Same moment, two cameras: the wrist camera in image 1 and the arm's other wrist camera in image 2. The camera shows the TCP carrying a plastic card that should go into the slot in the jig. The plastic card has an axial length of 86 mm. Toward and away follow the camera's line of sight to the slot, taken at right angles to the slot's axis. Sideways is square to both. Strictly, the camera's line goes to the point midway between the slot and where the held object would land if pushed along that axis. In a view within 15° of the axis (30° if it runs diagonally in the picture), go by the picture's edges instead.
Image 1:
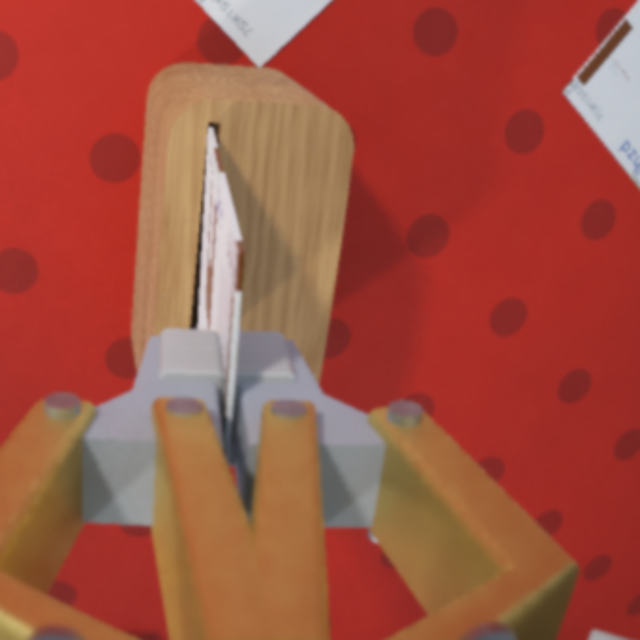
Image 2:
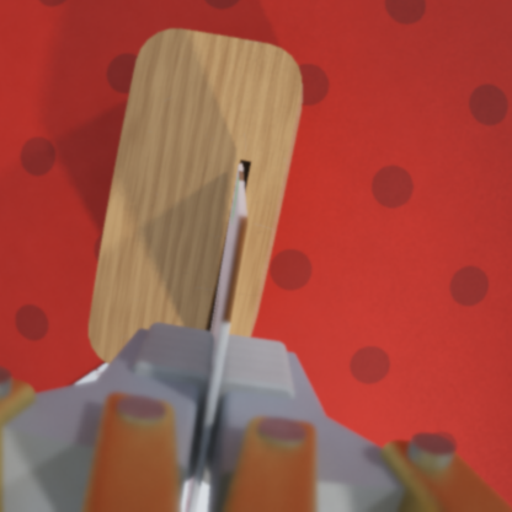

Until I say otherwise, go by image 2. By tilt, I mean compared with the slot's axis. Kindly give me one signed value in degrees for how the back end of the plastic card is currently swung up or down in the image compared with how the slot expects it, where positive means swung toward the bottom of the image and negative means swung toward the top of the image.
+4°
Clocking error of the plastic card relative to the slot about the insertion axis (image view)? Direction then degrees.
CCW 2 deg
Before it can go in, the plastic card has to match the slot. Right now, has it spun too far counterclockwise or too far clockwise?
counterclockwise
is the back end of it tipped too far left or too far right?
right
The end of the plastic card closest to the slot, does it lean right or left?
It leans left.
